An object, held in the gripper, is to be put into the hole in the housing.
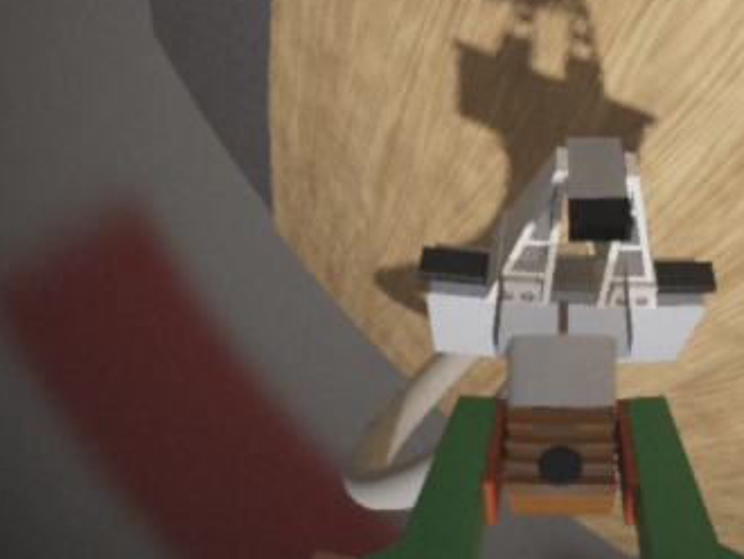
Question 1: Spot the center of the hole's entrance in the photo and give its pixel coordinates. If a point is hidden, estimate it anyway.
[600, 233]
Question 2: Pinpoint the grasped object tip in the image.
[563, 245]
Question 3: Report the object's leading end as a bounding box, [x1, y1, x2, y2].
[541, 242, 586, 248]
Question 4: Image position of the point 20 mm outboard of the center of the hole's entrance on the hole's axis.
[605, 284]
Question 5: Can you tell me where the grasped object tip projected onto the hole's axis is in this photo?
[600, 237]
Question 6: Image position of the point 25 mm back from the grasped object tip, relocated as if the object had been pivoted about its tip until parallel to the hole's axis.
[565, 311]
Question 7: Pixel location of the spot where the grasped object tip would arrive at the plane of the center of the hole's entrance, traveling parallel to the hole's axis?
[563, 241]
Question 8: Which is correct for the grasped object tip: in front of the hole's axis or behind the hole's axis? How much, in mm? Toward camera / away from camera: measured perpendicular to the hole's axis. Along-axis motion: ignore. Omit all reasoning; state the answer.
2.5 mm behind
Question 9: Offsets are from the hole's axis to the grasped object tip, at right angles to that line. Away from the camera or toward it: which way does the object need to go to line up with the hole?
toward
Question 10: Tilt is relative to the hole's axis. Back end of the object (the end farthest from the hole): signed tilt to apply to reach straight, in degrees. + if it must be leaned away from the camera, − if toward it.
-2°
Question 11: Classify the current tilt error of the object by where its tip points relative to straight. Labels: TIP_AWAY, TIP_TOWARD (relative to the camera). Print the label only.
TIP_TOWARD
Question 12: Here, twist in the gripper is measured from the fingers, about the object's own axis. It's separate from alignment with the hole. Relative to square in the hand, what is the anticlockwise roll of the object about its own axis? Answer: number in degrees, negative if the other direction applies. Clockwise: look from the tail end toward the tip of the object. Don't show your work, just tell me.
0
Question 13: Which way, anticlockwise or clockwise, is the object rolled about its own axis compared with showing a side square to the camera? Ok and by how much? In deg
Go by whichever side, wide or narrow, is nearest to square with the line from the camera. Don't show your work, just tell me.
1° anticlockwise
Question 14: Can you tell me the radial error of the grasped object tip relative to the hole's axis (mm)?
11.4
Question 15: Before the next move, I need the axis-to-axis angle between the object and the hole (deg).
2
